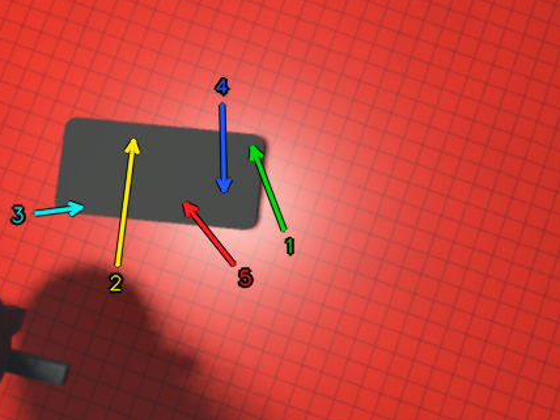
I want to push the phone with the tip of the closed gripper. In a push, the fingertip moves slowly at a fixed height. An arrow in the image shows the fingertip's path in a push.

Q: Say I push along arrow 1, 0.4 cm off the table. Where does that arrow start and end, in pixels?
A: From [283, 229] to [252, 147]

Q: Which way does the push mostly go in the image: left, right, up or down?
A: up

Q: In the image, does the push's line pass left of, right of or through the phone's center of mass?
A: Right of it

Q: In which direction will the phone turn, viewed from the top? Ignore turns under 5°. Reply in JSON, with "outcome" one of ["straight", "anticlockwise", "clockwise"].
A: {"outcome": "anticlockwise"}
